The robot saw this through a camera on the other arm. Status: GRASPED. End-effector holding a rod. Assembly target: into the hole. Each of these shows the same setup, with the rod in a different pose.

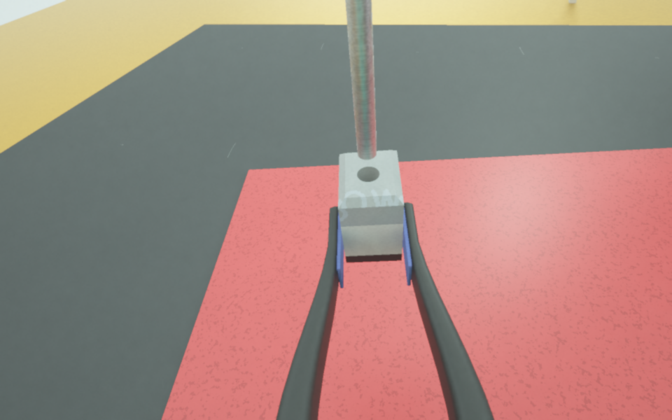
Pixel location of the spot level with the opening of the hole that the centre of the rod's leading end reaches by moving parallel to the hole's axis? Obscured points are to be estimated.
(368,174)

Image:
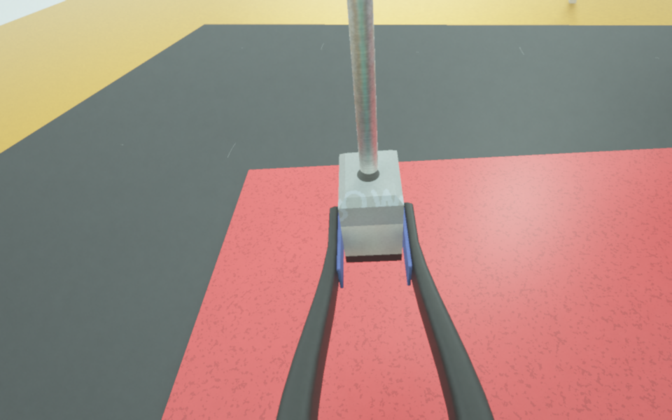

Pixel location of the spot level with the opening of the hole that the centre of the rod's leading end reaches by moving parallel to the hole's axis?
(369,172)

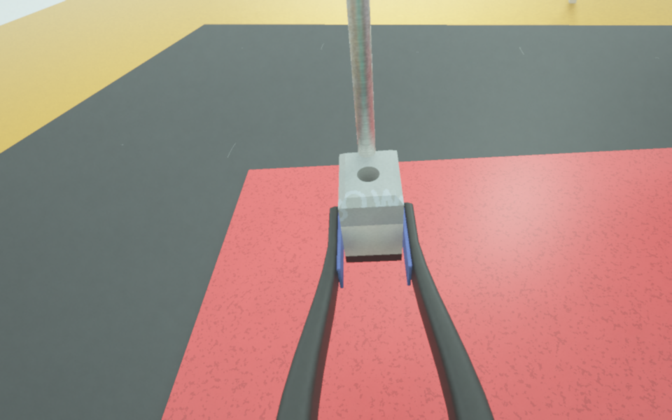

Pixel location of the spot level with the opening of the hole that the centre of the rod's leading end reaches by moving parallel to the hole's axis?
(366,152)

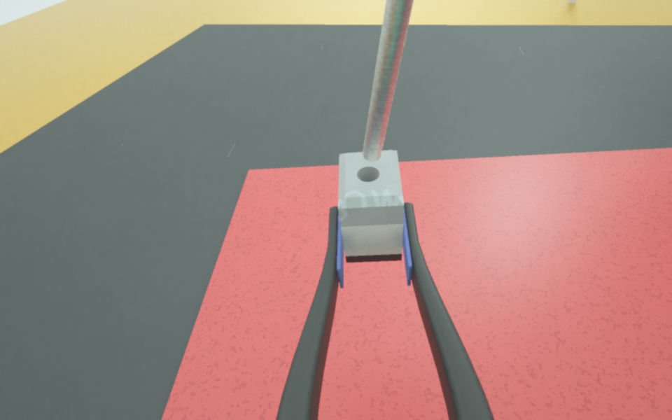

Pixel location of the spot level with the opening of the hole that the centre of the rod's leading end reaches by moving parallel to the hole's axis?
(372,168)

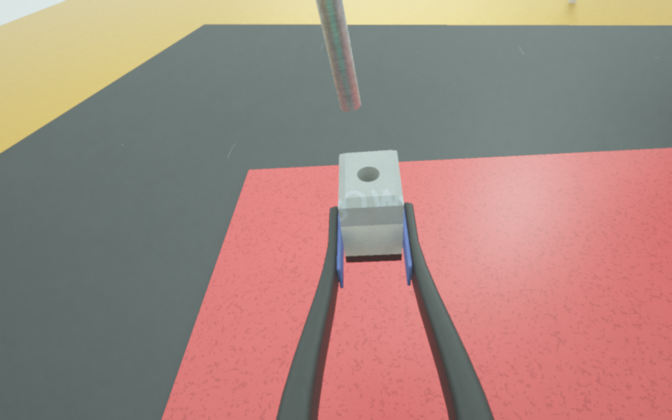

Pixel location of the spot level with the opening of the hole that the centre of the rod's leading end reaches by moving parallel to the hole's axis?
(356,169)

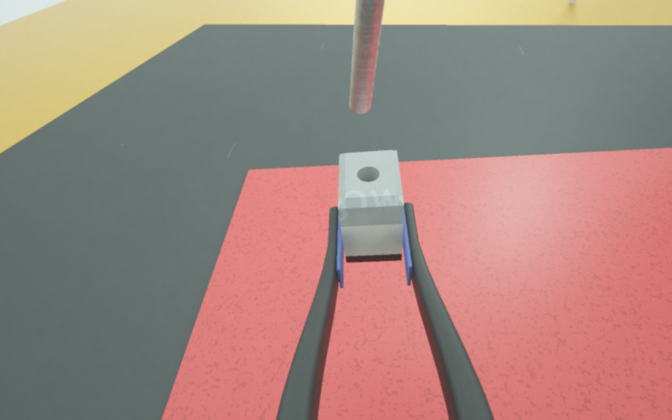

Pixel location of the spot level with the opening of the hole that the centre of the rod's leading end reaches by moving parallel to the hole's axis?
(364,173)

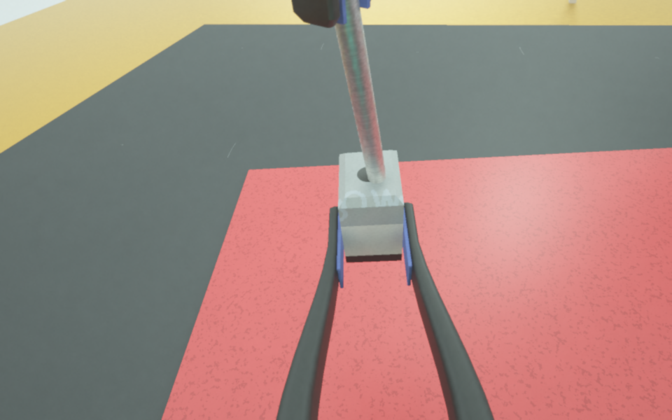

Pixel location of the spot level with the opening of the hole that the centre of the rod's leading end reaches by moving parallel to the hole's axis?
(377,178)

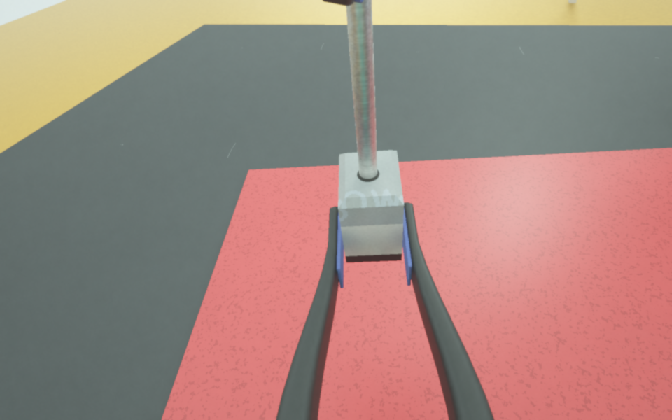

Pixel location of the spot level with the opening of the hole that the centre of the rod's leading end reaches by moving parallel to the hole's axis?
(368,172)
